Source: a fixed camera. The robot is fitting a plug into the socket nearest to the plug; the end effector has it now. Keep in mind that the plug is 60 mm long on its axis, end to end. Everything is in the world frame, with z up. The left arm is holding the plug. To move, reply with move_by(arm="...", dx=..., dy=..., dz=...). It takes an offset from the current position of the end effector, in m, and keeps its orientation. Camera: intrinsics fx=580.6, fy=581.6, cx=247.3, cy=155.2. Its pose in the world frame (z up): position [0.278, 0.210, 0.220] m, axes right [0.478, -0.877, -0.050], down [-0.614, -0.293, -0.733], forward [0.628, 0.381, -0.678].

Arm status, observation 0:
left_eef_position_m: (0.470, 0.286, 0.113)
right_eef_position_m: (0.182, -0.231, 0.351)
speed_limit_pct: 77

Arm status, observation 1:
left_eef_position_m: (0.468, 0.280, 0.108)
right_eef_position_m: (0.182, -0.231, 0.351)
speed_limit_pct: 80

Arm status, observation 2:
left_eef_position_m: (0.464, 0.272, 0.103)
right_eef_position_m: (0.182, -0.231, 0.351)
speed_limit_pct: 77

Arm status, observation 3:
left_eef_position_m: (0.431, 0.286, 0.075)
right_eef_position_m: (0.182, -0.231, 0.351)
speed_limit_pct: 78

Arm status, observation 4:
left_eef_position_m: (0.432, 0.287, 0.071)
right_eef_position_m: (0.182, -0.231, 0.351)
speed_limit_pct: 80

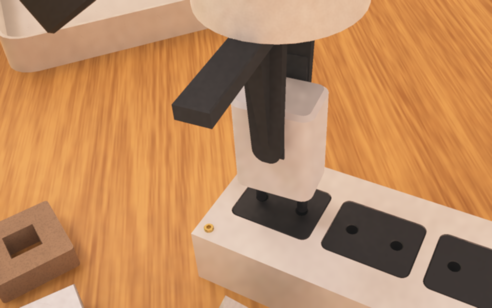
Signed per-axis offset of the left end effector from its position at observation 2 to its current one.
(-0.032, 0.015, -0.032)
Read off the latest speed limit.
80%
